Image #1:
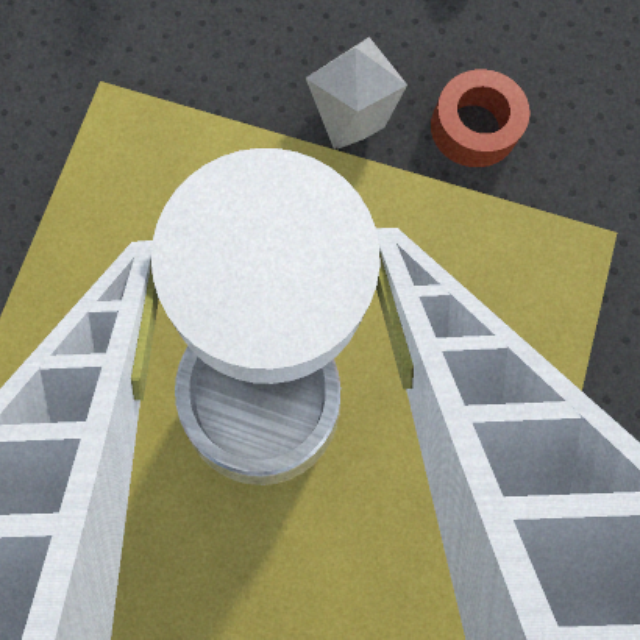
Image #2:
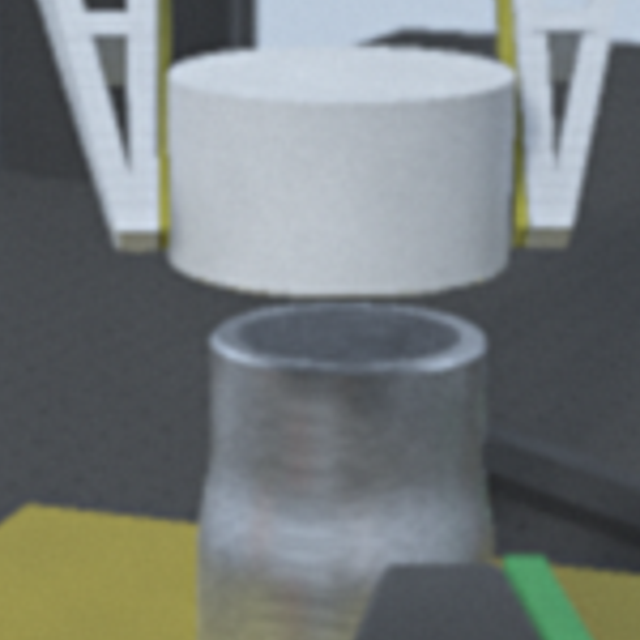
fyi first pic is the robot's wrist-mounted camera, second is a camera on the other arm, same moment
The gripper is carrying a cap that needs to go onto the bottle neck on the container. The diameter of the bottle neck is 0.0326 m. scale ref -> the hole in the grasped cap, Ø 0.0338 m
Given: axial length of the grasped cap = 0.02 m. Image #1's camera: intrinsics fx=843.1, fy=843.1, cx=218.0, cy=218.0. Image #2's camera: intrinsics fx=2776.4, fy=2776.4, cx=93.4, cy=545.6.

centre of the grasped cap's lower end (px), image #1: (266, 282)
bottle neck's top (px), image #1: (257, 388)
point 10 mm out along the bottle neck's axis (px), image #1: (256, 382)
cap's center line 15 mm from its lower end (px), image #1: (265, 262)
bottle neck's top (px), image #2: (348, 334)
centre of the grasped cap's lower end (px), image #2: (337, 258)
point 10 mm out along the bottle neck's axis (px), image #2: (350, 251)
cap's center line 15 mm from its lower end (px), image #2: (340, 123)
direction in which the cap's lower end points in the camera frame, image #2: [0.01, 0.95, 0.32]
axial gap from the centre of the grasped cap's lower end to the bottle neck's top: 13.4 mm
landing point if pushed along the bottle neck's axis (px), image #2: (335, 375)
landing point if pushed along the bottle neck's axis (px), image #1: (266, 297)
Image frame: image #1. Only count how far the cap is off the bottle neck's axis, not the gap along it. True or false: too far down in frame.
False
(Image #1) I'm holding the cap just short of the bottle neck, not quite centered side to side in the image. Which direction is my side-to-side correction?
Leftward.
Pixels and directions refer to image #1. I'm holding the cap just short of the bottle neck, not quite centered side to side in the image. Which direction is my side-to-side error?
Rightward.
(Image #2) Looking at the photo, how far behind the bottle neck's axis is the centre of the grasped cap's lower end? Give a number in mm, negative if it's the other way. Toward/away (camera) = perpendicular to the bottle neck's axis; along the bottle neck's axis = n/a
-18.2
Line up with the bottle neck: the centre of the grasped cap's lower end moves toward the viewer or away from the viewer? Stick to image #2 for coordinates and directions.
away
